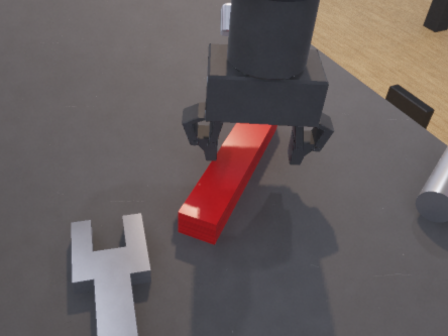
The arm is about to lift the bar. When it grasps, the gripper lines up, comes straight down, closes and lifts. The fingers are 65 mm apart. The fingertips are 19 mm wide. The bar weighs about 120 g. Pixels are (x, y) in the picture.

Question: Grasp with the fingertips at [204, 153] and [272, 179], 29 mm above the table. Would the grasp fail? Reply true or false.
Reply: true
